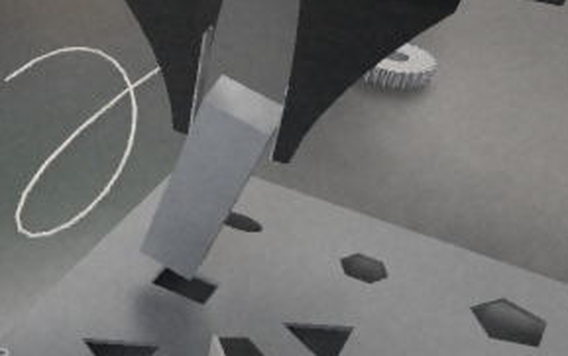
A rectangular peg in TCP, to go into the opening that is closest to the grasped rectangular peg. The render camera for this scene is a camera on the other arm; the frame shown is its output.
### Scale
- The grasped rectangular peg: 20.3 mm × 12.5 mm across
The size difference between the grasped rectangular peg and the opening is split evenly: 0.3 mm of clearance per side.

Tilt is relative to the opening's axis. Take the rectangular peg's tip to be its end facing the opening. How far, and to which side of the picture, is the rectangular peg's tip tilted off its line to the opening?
10° to the left
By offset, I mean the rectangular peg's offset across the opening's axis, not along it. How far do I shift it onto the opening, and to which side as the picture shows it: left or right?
6.3 mm to the right
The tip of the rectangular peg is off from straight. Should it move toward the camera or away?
toward
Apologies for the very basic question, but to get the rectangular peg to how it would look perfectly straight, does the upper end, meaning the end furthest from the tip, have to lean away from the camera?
Yes
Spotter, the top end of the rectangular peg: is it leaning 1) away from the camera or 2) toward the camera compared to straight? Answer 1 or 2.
2
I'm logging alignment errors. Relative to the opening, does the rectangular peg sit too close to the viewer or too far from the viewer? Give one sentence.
It sits too close to the viewer.
